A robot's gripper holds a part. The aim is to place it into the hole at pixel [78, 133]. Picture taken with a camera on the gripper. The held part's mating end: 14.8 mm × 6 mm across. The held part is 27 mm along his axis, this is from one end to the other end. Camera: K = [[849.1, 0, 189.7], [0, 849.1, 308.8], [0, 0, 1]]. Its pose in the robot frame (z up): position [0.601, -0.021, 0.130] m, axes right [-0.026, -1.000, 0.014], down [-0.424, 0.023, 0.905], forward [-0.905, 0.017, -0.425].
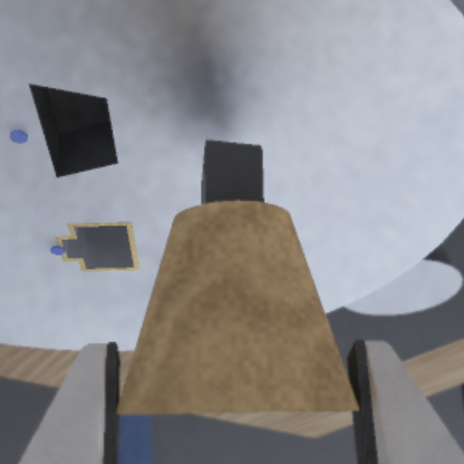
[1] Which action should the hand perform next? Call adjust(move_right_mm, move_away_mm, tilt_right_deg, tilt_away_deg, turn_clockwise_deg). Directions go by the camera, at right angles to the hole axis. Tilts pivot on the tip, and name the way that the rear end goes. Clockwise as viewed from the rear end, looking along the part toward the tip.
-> adjust(-16.8, 1.8, -1, -18, -2)
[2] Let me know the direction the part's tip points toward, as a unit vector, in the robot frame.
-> [0.31, -0.01, -0.95]
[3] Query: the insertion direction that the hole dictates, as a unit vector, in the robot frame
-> [0.00, 0.00, -1.00]
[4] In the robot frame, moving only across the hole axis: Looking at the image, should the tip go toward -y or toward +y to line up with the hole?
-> +y
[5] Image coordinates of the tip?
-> (230, 160)
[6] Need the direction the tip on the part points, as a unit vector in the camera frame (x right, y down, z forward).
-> [-0.02, -0.99, 0.12]
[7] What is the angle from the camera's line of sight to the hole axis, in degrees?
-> 53°
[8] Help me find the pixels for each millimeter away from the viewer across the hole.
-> 5.5
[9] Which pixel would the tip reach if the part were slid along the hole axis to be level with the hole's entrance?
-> (228, 125)
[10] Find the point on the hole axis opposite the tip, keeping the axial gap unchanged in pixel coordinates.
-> (76, 167)
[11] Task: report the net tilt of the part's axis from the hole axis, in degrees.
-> 18°
